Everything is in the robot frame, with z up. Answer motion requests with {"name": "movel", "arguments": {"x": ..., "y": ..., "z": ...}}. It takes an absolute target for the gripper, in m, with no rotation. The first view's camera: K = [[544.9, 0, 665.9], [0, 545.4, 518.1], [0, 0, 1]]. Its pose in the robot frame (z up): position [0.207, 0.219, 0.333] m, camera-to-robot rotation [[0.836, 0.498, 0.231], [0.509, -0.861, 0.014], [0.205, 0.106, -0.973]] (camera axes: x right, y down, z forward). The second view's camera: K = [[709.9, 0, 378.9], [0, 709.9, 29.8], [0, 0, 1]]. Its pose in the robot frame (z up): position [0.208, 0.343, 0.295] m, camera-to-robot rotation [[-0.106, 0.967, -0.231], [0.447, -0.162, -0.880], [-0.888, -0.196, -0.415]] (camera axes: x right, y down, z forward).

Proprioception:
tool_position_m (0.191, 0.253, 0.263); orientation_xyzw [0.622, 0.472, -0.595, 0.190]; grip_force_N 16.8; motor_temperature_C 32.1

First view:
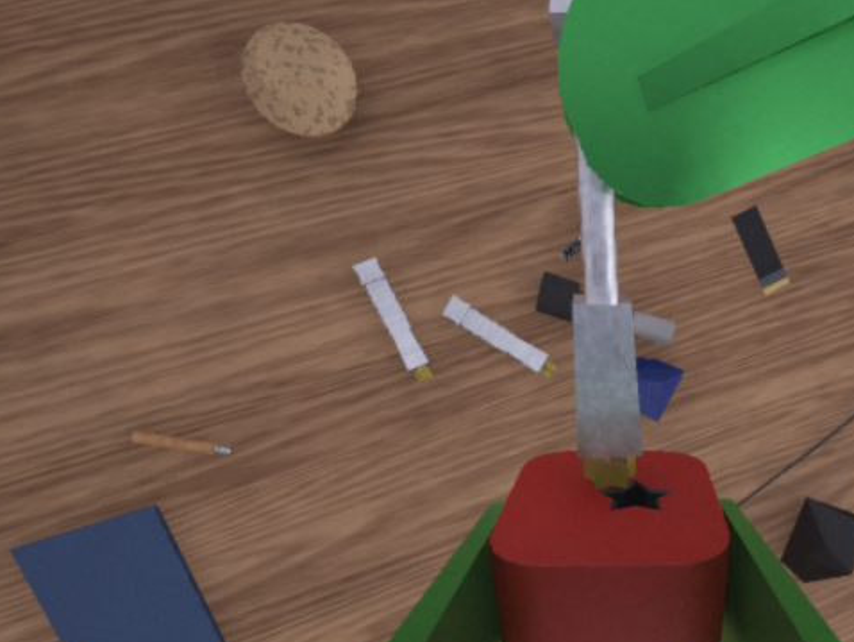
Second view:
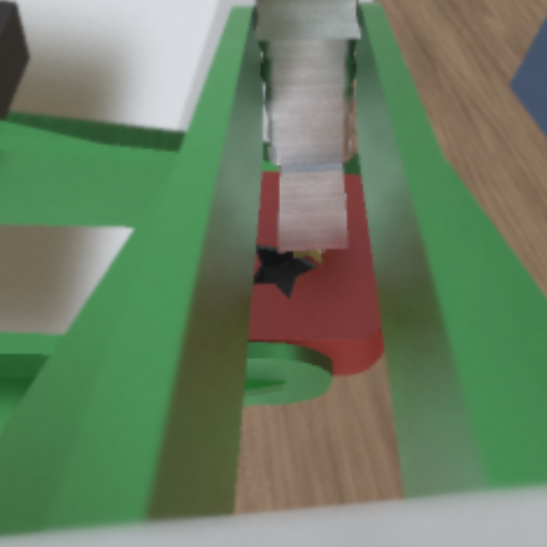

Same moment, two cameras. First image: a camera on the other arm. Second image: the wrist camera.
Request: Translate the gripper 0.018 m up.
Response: {"name": "movel", "arguments": {"x": 0.191, "y": 0.253, "z": 0.281}}
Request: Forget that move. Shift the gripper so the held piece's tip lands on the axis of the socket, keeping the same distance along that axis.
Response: {"name": "movel", "arguments": {"x": 0.195, "y": 0.253, "z": 0.269}}
